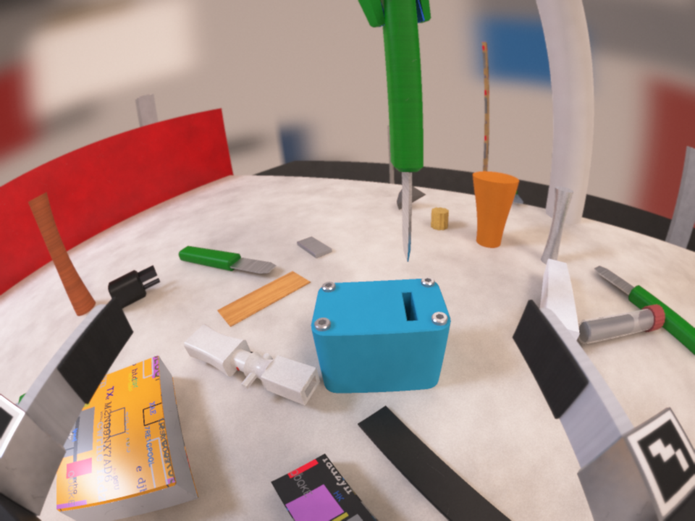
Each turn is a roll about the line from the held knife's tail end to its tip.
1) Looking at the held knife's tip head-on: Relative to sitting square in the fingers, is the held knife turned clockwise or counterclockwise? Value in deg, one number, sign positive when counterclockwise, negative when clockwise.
+20

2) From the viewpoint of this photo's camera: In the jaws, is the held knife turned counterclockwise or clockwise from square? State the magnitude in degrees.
clockwise, 20°

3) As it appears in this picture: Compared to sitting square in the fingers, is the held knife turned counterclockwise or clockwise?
clockwise
